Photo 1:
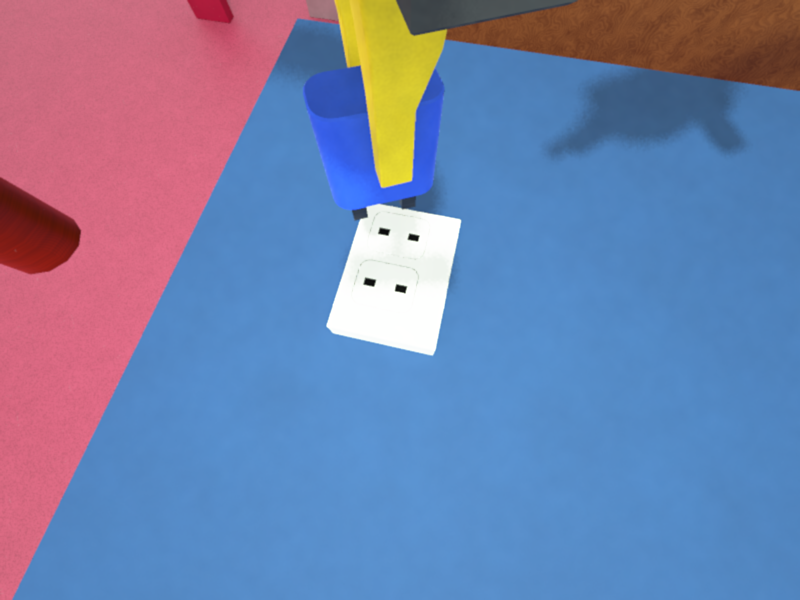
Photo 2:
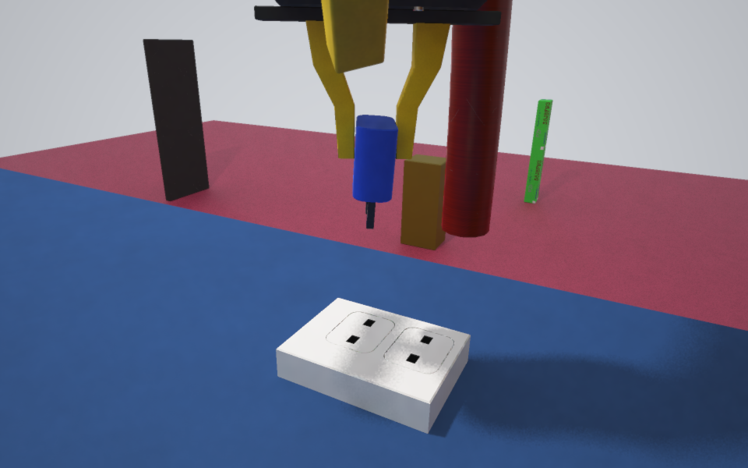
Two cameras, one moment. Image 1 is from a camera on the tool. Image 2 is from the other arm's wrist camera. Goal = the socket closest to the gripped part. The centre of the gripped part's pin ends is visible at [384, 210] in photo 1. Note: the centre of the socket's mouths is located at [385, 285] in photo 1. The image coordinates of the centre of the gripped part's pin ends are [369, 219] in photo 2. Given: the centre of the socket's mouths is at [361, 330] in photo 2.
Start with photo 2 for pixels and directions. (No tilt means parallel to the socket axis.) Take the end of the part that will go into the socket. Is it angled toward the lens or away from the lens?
Away from the lens
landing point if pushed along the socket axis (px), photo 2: [367, 336]
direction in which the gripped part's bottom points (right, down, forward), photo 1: [-0.02, 0.37, 0.93]
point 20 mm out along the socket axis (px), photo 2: [361, 303]
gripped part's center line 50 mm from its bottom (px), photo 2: [375, 132]

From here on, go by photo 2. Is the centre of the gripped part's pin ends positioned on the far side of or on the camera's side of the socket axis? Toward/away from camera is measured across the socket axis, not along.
camera's side

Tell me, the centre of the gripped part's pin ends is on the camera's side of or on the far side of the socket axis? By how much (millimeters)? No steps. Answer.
camera's side, 6 mm

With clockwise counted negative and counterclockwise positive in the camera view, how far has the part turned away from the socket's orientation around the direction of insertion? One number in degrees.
+29°

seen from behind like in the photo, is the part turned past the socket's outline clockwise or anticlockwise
anticlockwise

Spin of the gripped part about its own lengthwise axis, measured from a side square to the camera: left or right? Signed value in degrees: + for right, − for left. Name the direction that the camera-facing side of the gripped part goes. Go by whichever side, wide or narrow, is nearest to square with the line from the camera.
3
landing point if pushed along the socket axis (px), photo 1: [392, 278]
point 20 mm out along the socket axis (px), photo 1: [383, 273]
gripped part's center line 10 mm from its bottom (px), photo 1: [382, 195]

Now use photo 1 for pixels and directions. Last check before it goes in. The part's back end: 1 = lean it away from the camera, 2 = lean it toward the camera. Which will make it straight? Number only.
2
